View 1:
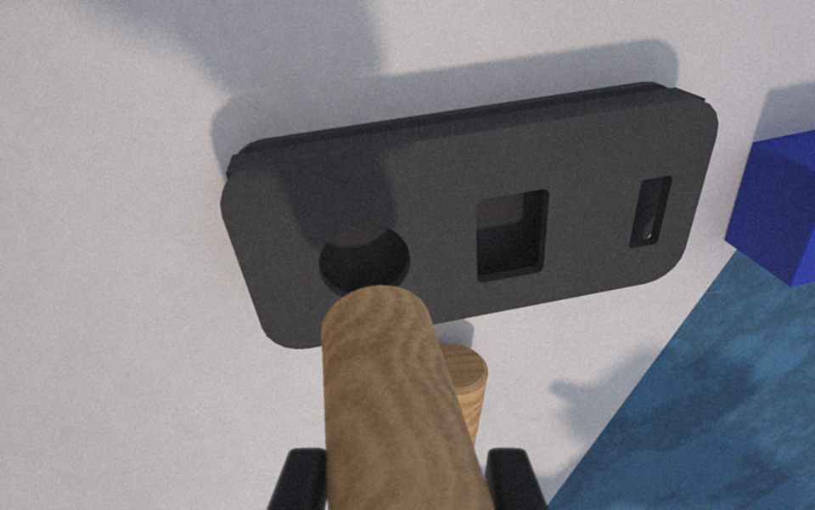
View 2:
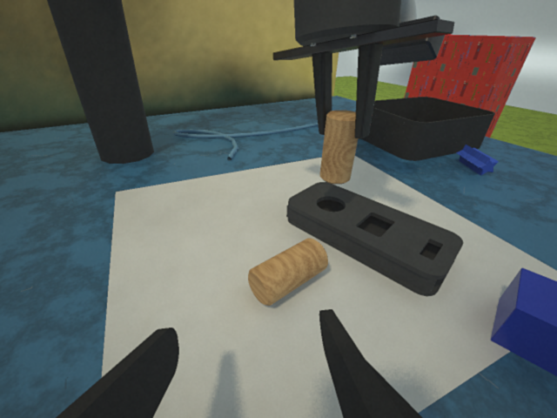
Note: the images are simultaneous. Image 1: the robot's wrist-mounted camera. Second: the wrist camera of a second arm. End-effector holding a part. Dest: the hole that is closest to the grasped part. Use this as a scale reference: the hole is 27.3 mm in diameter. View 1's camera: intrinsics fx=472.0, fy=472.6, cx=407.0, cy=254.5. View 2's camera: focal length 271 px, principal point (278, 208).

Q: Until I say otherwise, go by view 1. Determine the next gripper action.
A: It's lined up and straight, so guide it straight in.
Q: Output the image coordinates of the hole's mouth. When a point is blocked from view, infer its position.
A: (365, 264)
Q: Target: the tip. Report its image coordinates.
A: (375, 324)
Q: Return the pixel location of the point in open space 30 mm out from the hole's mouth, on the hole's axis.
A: (377, 332)
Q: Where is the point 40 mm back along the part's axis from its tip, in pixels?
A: (402, 470)
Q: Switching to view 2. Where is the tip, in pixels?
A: (334, 178)
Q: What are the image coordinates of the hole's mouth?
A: (330, 203)
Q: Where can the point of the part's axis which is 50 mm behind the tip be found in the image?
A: (343, 121)
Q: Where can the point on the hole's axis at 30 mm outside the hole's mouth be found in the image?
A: (335, 175)
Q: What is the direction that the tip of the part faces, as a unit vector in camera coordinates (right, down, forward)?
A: [-0.03, 0.83, 0.55]
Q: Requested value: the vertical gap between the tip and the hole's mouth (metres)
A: 0.0269 m
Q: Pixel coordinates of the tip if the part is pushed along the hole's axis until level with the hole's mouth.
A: (330, 203)
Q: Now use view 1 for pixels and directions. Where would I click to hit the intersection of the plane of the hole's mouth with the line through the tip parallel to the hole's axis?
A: (365, 264)
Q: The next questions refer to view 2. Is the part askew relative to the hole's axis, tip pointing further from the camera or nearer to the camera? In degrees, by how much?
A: 0 deg
